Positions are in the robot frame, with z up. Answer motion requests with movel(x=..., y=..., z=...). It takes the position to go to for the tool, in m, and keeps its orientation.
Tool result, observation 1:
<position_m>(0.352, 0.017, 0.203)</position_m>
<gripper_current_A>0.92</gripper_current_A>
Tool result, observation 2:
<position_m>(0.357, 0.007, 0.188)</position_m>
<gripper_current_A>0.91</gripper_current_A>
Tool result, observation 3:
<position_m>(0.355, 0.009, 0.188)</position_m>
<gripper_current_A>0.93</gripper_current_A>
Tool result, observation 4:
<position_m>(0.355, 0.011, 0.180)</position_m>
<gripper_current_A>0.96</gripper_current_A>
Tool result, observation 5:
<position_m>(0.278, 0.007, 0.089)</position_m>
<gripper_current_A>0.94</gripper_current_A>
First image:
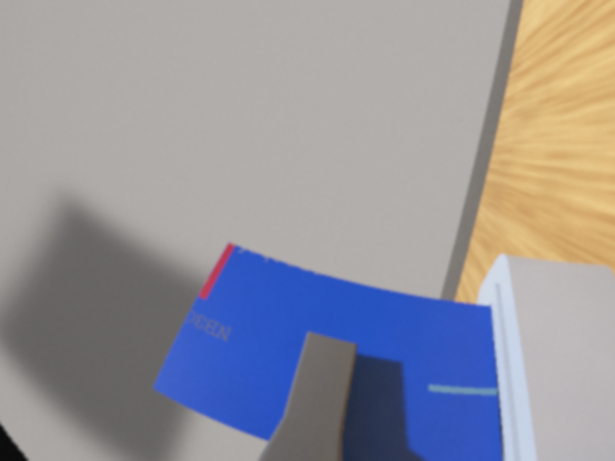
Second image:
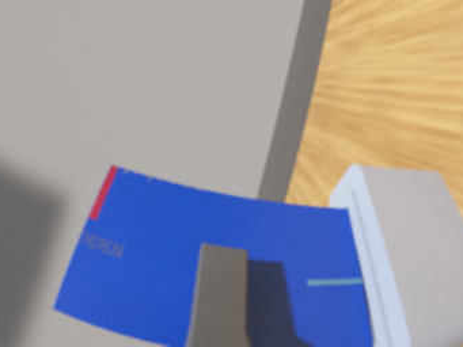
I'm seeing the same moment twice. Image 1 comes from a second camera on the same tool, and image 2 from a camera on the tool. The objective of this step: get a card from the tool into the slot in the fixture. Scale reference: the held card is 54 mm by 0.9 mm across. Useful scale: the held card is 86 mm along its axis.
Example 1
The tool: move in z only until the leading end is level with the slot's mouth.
movel(x=0.278, y=0.007, z=0.089)

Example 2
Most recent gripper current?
0.94 A
